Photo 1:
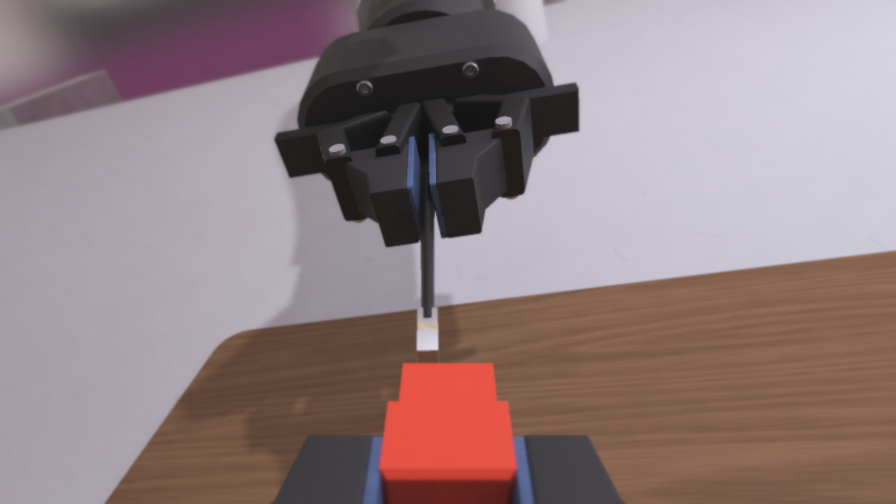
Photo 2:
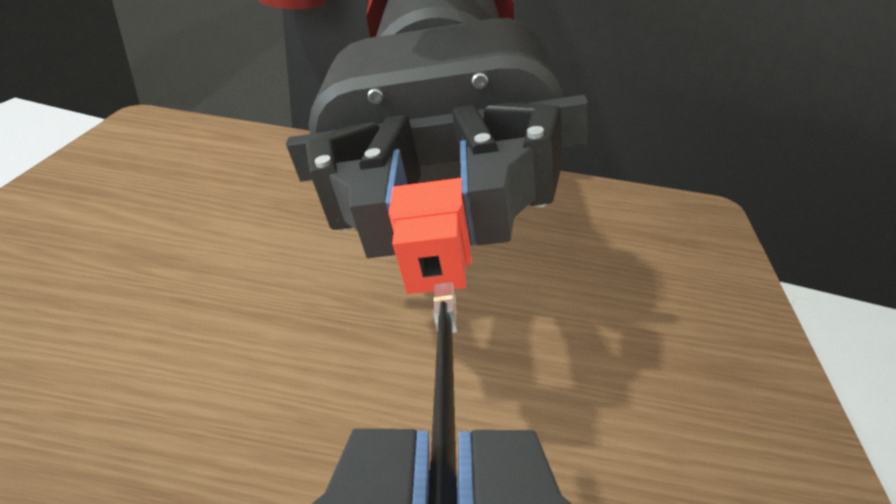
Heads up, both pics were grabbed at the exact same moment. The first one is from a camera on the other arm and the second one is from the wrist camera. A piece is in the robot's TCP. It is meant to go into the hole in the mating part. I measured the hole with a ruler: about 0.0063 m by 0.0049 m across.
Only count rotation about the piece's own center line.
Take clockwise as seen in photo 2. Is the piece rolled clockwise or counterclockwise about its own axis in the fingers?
Counterclockwise
